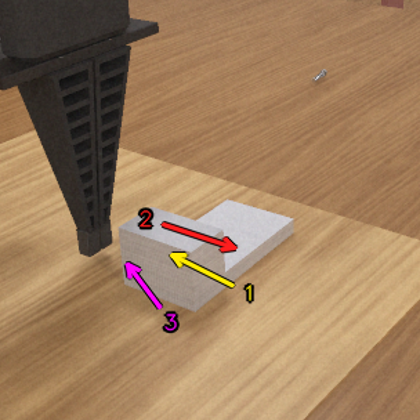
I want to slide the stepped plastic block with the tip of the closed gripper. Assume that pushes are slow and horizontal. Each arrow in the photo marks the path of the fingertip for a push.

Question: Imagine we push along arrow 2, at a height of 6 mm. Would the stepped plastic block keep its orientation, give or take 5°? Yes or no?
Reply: No
